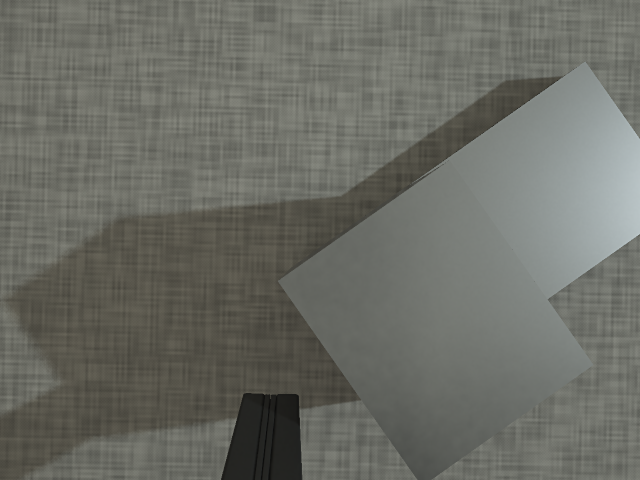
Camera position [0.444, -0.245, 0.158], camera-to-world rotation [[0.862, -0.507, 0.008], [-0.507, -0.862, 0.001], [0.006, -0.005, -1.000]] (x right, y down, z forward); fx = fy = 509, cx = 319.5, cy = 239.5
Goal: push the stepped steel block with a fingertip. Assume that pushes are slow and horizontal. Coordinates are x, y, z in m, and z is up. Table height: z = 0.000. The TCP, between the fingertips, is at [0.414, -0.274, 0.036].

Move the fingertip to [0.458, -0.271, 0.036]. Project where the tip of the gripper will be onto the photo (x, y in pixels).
[423, 304]

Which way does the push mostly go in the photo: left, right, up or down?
right

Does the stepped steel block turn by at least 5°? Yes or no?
No
